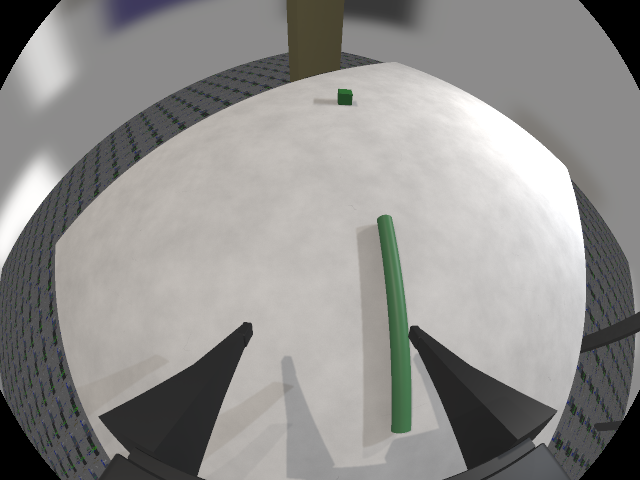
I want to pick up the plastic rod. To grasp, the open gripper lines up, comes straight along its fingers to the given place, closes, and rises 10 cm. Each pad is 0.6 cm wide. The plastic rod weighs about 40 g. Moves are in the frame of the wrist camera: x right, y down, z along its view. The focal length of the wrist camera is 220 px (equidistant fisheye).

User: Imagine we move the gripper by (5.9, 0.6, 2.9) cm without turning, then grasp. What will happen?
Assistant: The fingers miss it, and close on air.

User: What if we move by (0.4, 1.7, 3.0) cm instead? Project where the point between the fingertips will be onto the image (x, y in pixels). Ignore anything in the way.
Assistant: (335, 338)

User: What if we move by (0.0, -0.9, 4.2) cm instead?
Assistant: (329, 302)
